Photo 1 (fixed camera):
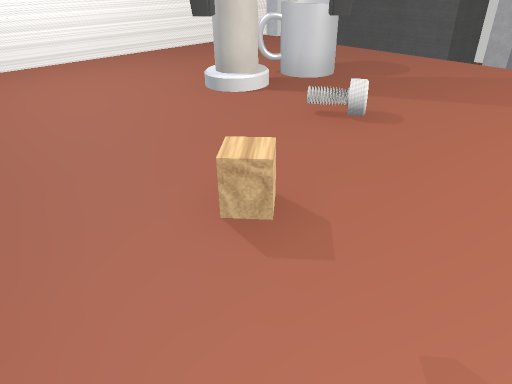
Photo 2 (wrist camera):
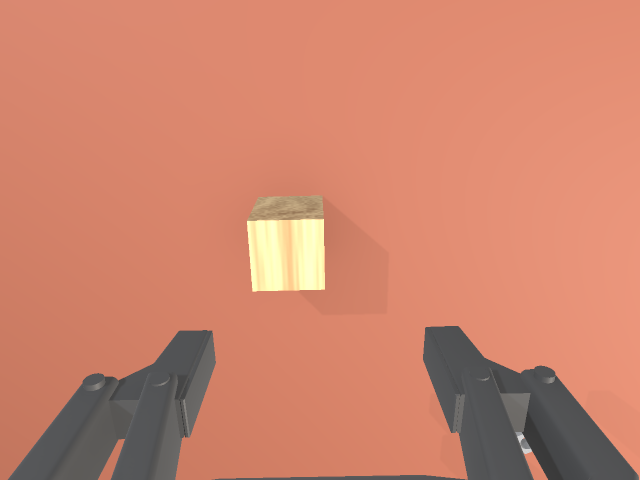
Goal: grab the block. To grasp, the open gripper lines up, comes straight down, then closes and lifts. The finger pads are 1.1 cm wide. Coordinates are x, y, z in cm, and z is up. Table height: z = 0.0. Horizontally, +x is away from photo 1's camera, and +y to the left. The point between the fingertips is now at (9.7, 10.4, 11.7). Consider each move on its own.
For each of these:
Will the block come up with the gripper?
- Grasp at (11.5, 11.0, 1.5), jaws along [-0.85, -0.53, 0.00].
No.
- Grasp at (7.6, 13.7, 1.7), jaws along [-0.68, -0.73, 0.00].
No.
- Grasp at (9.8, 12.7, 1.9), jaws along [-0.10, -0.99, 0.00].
Yes.
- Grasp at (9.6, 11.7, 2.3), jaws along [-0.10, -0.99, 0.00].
Yes.
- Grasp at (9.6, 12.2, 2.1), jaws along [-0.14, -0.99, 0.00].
Yes.
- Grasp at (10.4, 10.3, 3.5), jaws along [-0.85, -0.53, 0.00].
No.
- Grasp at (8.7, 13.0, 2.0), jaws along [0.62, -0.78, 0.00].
No.
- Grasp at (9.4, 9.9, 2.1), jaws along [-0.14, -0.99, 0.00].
No.
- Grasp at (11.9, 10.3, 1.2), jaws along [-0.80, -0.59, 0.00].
No.
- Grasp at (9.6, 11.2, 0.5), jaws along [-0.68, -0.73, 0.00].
Yes.
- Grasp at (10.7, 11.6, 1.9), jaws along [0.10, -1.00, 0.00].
Yes.
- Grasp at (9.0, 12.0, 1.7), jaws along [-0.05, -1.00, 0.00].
Yes.
